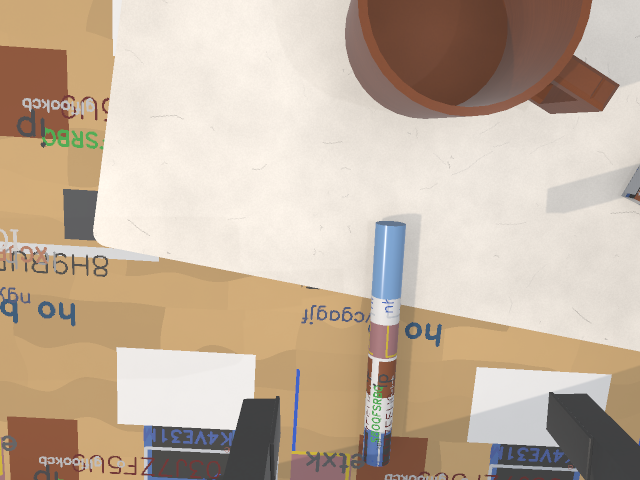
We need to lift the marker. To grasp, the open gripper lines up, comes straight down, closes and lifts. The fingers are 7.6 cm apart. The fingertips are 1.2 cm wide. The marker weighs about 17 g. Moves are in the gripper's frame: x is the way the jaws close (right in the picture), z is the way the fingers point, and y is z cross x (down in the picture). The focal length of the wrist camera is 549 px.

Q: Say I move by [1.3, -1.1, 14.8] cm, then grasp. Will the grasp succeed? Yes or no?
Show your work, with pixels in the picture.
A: Open fingertips: [319, 254] and [459, 253]
Their height above the table: 0.7 cm
Way in: clear.
The fingers overlap it by 0.9 cm from their tips.
Width at the pads: 1.6 cm
Once gripped, the pads press on it head-on.
Weight: about 17 g
Center of mass: [383, 345], 5.3 cm horizontally from the middle of where it's gripped
The pads can hold that.
Answer: Yes

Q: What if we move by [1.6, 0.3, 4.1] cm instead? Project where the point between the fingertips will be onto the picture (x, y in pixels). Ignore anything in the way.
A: [437, 360]

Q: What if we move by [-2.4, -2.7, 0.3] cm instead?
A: [327, 320]

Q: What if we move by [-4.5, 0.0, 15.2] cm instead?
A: [283, 273]

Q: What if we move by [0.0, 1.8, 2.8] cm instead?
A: [398, 417]
